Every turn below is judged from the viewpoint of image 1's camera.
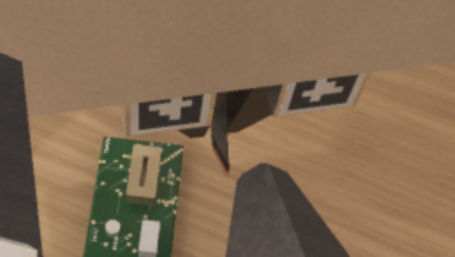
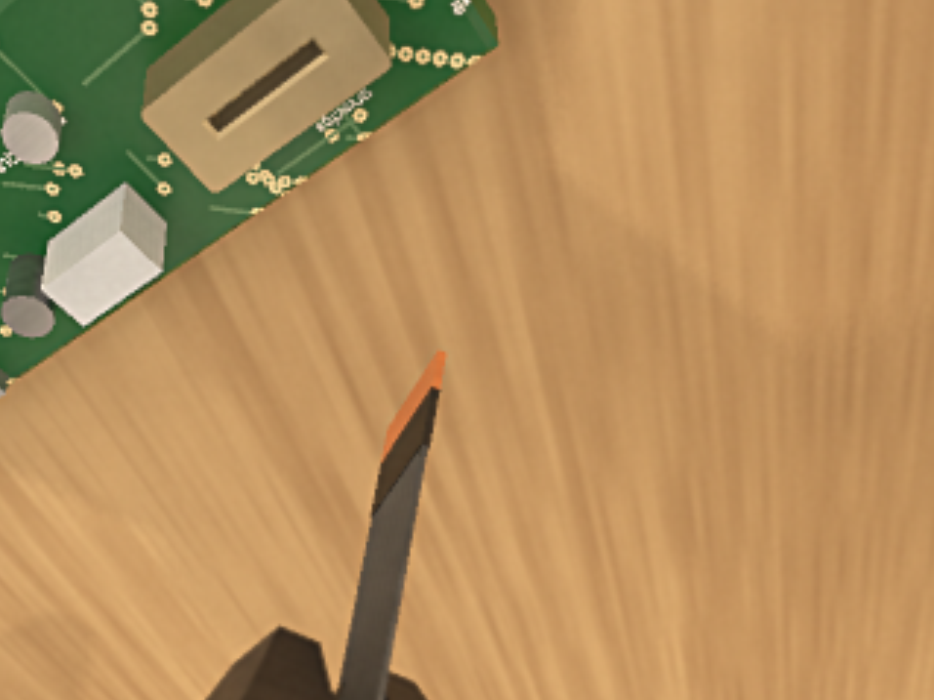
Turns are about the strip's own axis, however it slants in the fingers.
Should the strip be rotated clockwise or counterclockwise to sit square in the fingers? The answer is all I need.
Clockwise

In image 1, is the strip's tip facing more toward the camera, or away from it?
Away

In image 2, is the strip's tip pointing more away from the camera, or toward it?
Away
